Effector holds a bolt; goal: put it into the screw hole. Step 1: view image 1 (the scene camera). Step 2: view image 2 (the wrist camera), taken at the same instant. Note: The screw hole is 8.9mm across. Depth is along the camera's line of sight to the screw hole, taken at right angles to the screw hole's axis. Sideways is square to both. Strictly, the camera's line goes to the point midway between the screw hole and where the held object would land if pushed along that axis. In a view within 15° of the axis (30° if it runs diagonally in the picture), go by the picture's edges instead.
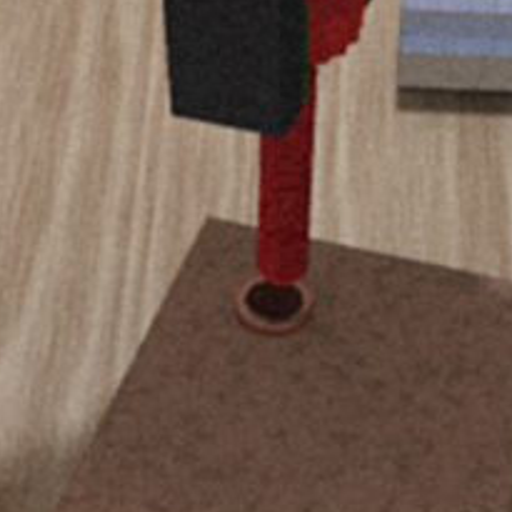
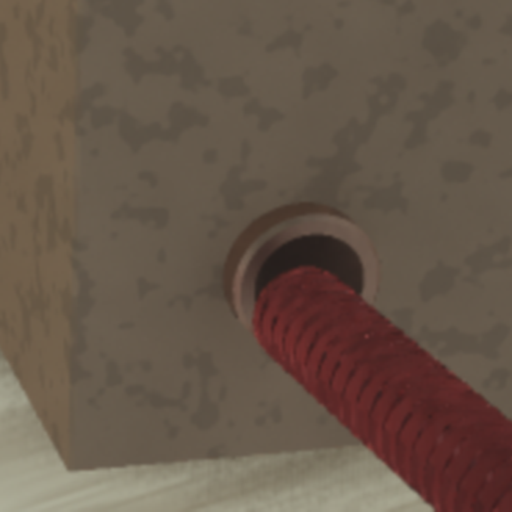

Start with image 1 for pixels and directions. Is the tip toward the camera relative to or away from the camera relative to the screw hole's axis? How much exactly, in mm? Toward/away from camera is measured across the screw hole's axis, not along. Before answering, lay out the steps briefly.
Image 1: tip at [282, 266], screw hole at [274, 299]
Image 2: tip at [297, 311], screw hole at [309, 285]
Let g be the gap along the axis, d the offset away from image 1's camera, and s the offset to the right in image 1
s ≈ 1.1 mm
In image 1 it looks 4.8 mm out along the axis: 0.73 g + 0.68 d = 4.8
In image 2 it looks -2.0 mm across the axis (right is positive): -0.92 d + 0.39 s = -2.0
Solving: g = 4.1 mm, d = 2.6 mm
=> 2.6 mm away
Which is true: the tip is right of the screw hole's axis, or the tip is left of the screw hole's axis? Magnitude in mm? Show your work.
Tip at [282, 266], screw hole at [274, 299]
Gap along the axis ≈ 4.2 mm
Pushed straight in, it lands at [281, 287]
Its miss has a component of 7.2 px right
Scale that way ≈ 6.63 px/mm
Offset = 7.2 / 6.63 = 1.1 mm
=> 1.1 mm right
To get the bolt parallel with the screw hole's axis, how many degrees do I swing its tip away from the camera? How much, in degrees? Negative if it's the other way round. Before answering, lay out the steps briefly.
If it were straight, the bolt would be seen about 48° from end-on
It's seen about 43° from end-on
Its rear end leans 48 - 43 = 5° toward the camera, so its tip points away from the camera
=> -5
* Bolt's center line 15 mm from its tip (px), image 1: [284, 196]
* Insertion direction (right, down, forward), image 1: [-0.04, 0.74, 0.67]
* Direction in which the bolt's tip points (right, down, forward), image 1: [-0.06, 0.67, 0.74]
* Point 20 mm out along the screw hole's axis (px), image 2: [440, 429]
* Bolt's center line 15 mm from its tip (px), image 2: [412, 412]
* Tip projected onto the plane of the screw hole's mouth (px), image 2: [274, 285]
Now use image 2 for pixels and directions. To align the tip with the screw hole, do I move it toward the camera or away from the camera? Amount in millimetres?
2.0 mm away
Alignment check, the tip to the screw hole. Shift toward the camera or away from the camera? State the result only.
Away
